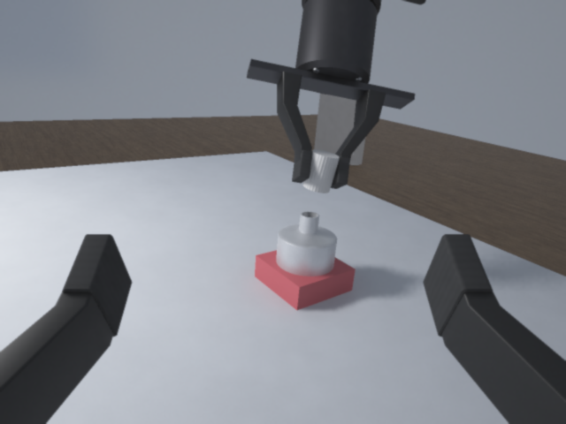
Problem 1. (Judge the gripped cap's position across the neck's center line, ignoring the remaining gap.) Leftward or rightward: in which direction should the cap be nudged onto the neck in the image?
Leftward
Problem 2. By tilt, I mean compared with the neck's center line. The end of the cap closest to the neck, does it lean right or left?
It leans left.
